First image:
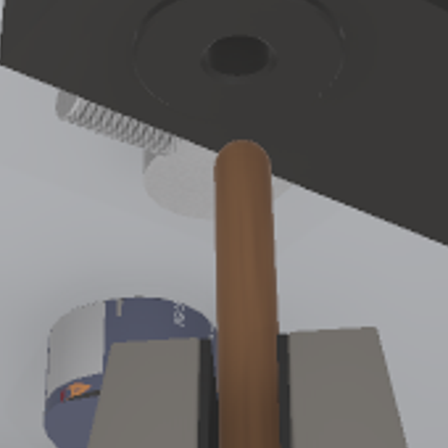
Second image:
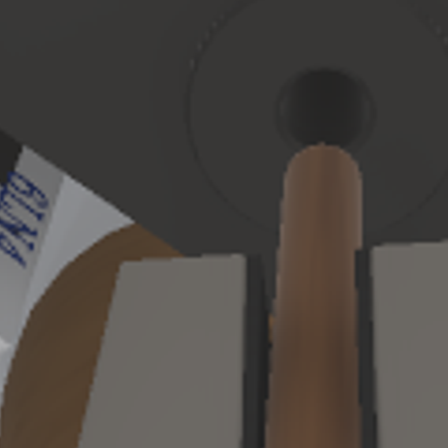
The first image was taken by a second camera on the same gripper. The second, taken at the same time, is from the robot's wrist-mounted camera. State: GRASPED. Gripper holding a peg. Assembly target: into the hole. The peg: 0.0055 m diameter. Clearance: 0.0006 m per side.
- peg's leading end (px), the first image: (241, 145)
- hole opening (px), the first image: (238, 60)
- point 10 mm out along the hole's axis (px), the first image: (241, 141)
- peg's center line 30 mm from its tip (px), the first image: (251, 440)
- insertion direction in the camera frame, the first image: [-0.03, -0.73, 0.68]
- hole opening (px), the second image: (325, 113)
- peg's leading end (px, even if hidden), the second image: (323, 168)
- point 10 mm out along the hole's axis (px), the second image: (323, 165)
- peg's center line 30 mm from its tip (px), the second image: (316, 374)
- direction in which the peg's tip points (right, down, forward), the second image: [0.02, -0.19, 0.98]
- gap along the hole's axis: 10 mm
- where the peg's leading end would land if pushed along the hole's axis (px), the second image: (325, 113)
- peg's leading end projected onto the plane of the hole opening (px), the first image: (238, 60)

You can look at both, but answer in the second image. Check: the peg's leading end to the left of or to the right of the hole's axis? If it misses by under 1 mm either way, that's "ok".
ok

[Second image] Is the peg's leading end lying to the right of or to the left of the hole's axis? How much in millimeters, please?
0 mm
